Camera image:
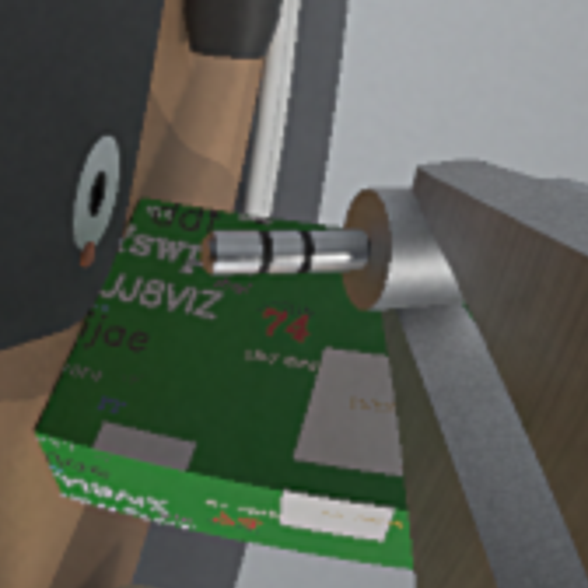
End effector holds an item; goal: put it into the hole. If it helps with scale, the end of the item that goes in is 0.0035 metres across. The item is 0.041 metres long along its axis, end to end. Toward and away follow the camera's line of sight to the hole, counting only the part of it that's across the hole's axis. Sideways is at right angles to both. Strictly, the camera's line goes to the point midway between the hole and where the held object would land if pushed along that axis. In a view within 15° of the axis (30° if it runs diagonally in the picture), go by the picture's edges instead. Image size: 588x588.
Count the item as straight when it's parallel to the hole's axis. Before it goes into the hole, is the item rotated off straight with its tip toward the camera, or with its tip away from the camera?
It's rotated with its tip toward the camera.

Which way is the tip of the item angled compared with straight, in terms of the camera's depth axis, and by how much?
Toward the camera, 28°

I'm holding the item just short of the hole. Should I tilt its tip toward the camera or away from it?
Away from the camera.

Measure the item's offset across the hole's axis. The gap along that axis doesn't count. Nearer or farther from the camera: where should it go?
nearer

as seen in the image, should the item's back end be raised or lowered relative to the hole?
it should be lowered.

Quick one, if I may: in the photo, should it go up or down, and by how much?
Up, 3.1 mm
